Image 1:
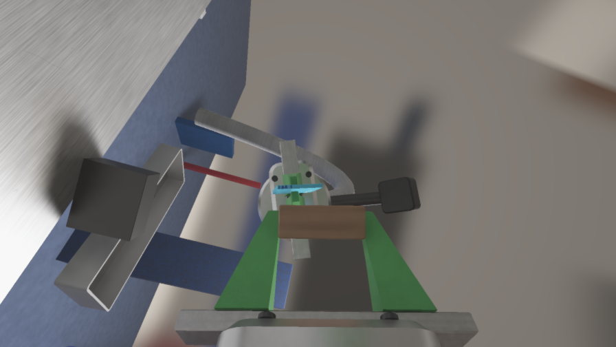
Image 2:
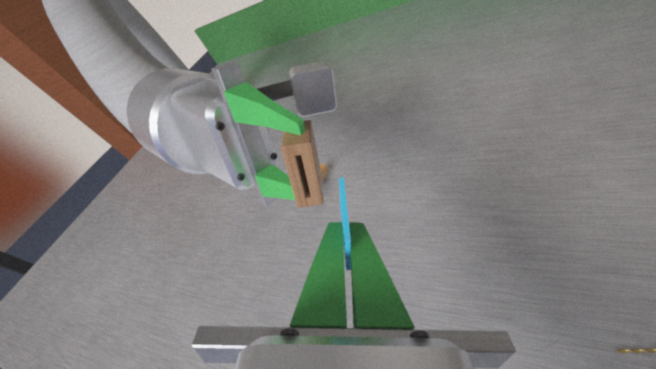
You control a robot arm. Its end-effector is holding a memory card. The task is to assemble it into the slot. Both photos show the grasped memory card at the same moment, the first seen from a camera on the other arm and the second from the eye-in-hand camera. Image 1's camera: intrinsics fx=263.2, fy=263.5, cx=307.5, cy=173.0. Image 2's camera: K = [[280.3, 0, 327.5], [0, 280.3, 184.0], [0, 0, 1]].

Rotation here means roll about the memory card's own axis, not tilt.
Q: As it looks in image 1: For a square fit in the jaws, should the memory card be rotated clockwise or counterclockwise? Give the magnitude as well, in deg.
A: 4 degrees counterclockwise
